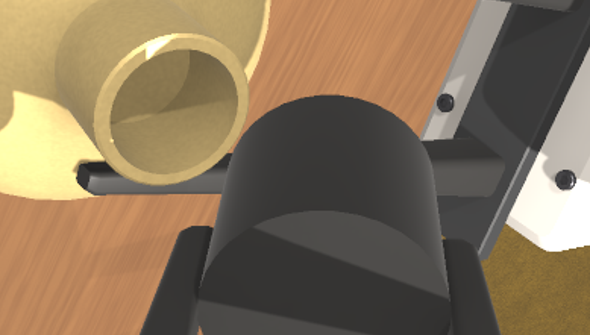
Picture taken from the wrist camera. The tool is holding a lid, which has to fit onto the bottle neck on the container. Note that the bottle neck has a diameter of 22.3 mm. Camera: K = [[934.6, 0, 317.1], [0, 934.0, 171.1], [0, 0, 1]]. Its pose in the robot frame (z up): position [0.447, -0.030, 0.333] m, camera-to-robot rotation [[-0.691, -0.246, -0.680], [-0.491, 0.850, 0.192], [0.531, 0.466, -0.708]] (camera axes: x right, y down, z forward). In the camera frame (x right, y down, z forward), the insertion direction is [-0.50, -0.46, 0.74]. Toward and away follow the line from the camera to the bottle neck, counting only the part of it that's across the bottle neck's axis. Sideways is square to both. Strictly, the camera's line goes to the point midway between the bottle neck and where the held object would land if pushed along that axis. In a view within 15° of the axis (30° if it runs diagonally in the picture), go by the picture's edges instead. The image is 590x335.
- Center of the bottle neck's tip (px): (176, 113)
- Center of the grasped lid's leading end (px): (330, 186)
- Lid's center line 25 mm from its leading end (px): (324, 306)
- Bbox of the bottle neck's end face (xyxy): [98, 37, 247, 183]
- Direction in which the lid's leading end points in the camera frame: [0.04, -0.51, 0.86]
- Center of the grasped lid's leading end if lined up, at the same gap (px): (224, 165)
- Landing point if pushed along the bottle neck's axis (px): (276, 137)
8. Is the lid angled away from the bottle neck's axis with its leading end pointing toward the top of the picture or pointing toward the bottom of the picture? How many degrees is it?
Up, 25 degrees
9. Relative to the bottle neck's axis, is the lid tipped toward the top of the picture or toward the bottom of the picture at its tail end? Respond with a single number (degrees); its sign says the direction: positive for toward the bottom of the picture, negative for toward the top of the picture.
25
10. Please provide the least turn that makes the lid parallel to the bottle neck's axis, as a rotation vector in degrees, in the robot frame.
[17, -27, -1]
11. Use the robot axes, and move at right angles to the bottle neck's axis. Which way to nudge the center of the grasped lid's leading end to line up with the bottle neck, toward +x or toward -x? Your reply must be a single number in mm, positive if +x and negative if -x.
17
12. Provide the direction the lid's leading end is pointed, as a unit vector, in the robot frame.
[-0.48, -0.29, -0.83]
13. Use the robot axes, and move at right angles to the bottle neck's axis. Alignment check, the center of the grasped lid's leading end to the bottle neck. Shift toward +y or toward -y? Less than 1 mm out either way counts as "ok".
+y
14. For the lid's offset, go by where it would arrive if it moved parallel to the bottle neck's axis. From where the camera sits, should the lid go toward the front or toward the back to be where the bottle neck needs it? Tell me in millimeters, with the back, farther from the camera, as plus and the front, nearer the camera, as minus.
-15 mm
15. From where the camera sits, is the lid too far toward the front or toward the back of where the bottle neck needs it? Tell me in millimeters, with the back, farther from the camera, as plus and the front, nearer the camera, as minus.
+15 mm
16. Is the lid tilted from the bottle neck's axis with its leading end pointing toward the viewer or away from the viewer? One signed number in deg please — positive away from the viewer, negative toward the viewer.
21
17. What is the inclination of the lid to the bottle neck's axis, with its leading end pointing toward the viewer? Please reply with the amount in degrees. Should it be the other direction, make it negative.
-21
